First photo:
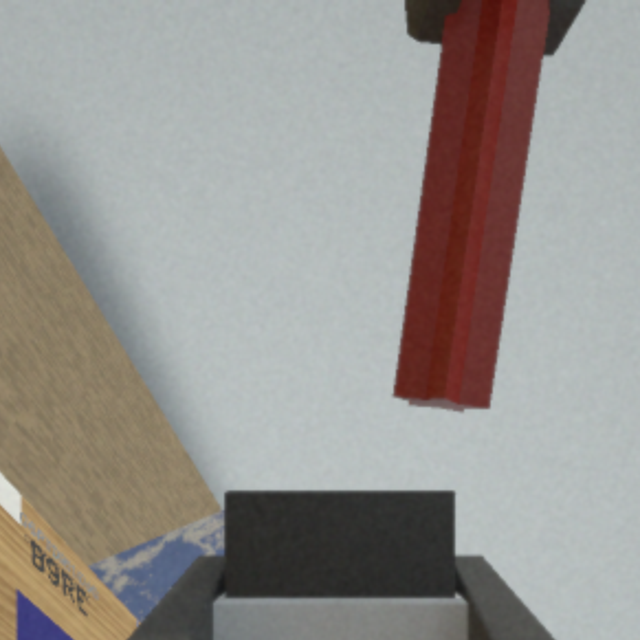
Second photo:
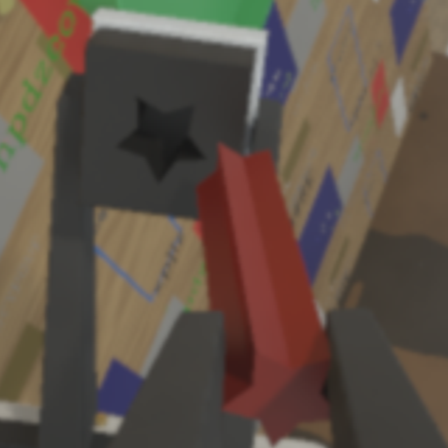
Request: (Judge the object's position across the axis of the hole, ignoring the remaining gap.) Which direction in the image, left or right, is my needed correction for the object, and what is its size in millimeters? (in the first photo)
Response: Left, 15.7 mm
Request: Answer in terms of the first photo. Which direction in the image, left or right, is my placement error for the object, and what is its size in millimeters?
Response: Right, 15.7 mm
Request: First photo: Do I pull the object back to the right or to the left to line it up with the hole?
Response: left
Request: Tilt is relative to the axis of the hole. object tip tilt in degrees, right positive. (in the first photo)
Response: -8
